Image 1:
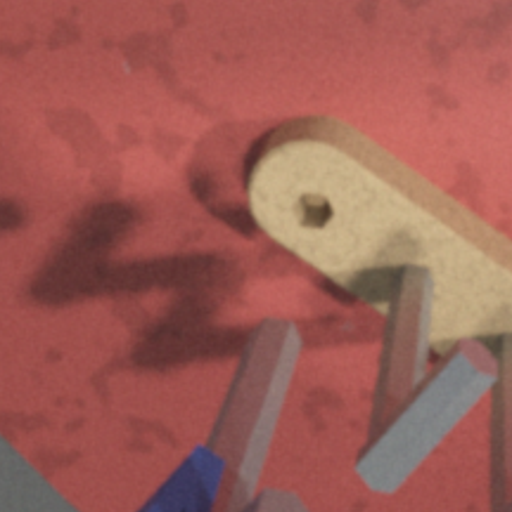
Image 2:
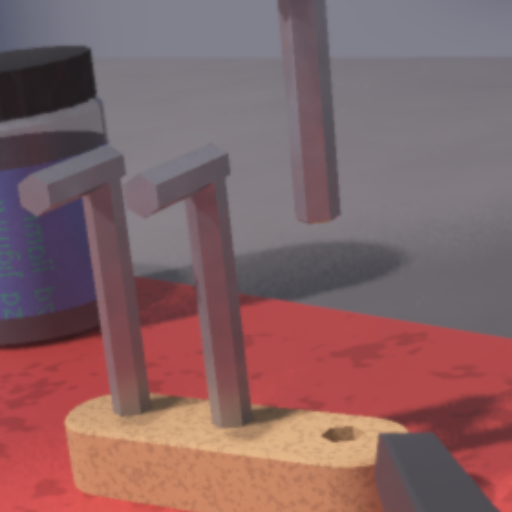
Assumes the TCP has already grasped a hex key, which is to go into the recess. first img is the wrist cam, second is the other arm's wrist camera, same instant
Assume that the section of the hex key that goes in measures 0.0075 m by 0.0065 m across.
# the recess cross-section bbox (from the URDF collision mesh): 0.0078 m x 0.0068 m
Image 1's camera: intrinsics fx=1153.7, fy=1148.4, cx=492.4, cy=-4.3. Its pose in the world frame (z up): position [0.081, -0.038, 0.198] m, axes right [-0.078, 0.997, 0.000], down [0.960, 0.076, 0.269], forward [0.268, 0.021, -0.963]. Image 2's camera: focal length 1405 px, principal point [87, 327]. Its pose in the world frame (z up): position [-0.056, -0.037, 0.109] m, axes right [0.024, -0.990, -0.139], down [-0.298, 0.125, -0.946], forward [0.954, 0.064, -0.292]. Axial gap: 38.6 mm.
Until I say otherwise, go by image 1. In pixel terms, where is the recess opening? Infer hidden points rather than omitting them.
[312, 210]

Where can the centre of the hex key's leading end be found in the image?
[276, 336]

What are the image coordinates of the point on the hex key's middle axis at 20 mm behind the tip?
[245, 421]

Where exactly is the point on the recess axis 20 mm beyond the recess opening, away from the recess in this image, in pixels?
[293, 267]

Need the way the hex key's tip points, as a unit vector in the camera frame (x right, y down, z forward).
[0.01, -0.25, 0.97]

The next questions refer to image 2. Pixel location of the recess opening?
[342, 434]

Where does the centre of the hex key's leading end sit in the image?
[318, 218]

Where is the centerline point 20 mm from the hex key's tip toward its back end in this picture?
[309, 99]

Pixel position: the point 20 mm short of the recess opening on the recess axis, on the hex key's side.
[332, 325]

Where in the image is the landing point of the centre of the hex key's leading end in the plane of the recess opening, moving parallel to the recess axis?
[338, 432]

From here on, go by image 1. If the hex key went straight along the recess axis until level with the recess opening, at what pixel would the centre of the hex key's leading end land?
[316, 215]

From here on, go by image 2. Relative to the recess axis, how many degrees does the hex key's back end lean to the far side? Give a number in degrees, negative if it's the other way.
-0.9

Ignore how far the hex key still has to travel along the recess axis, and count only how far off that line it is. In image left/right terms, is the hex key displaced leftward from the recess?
Yes

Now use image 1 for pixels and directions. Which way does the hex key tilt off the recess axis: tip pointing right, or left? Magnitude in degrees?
1.0 deg right
